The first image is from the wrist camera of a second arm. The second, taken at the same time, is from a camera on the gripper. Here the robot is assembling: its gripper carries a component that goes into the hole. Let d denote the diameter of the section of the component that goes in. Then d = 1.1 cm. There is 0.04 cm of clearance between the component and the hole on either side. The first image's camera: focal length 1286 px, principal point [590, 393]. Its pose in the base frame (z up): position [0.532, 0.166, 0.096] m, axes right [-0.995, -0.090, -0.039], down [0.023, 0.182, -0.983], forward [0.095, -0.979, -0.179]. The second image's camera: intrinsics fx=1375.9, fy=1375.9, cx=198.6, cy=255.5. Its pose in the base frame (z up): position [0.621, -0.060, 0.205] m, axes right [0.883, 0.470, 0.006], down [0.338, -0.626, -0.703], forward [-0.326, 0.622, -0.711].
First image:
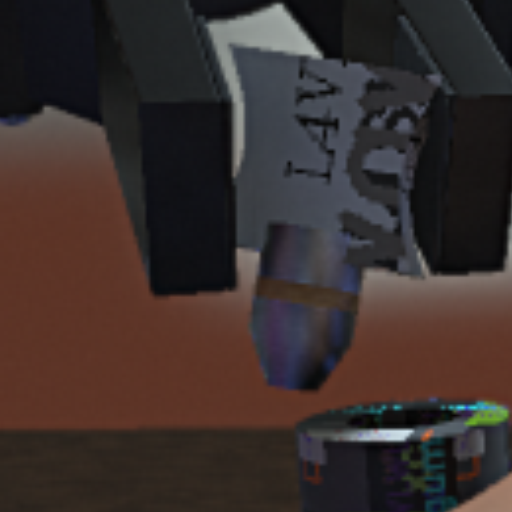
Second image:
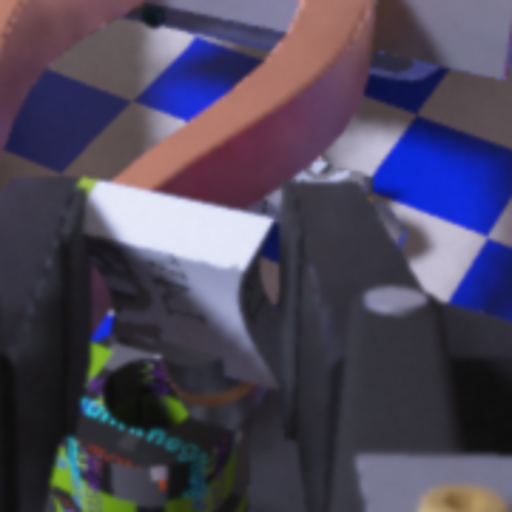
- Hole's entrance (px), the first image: [403, 418]
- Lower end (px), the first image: [292, 388]
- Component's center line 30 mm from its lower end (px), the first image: [337, 110]
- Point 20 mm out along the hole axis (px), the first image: [390, 229]
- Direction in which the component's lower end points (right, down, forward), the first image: [-0.17, 0.99, 0.03]
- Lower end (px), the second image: [233, 410]
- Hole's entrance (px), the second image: [148, 394]
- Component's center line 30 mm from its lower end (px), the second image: [170, 250]
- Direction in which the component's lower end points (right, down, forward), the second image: [0.24, 0.64, 0.73]
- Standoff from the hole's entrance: 4 mm
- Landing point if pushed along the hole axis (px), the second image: [232, 428]
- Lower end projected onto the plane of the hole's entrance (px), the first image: [295, 421]

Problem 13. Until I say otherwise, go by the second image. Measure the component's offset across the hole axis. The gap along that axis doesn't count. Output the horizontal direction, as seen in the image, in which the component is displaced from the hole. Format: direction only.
right

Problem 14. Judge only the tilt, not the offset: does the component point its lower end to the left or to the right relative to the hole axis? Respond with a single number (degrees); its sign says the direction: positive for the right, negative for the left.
+14

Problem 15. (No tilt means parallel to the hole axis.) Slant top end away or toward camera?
away

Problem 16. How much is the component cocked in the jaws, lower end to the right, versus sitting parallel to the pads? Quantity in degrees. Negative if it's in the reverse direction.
+14

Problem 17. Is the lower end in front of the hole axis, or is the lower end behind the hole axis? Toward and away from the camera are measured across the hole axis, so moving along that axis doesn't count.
In front

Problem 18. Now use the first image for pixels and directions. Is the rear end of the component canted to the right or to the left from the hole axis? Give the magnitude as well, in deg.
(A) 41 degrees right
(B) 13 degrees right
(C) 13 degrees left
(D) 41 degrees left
B
